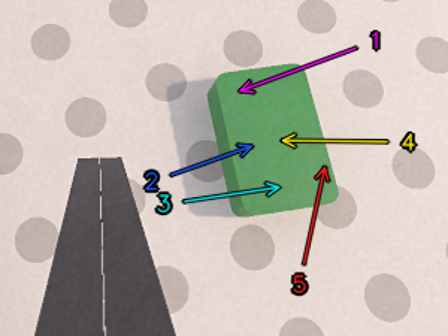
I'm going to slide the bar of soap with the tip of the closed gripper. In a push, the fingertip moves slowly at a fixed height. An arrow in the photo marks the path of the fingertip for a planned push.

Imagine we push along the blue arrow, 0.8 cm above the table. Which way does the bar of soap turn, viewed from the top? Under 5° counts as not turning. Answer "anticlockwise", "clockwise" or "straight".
straight
